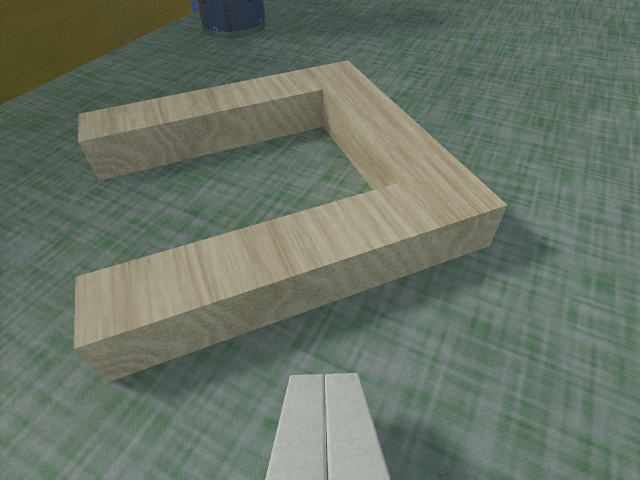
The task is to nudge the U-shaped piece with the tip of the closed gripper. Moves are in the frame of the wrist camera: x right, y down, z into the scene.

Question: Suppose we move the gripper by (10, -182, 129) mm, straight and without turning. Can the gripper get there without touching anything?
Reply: No.

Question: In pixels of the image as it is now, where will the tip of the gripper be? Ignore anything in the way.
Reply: (340, 6)

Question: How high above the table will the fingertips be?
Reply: 42 mm

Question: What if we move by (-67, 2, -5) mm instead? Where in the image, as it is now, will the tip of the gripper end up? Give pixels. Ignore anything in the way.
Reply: (63, 421)
